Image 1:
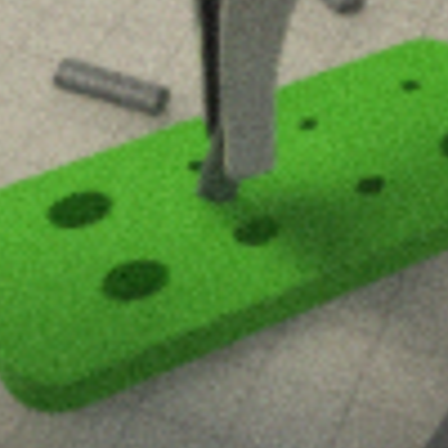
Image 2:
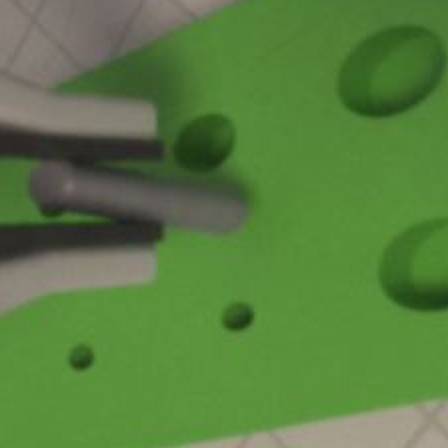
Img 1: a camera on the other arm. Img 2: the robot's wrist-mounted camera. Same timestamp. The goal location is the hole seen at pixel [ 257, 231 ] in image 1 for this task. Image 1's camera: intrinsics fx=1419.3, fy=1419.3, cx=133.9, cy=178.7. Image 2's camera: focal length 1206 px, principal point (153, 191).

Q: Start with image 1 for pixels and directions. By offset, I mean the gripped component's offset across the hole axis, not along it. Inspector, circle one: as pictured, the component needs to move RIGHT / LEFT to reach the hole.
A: Right

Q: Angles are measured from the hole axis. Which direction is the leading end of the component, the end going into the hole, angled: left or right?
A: left

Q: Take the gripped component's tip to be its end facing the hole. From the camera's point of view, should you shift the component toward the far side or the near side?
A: The near side

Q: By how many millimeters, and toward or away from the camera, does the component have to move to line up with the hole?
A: 5.9 mm toward the camera.

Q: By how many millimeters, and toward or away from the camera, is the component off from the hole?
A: 5.9 mm away from the camera.

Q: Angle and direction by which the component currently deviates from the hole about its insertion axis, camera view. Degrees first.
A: 15° clockwise

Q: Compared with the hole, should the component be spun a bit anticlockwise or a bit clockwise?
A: anticlockwise

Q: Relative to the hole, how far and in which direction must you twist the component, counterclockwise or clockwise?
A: Twist it 15° counterclockwise.
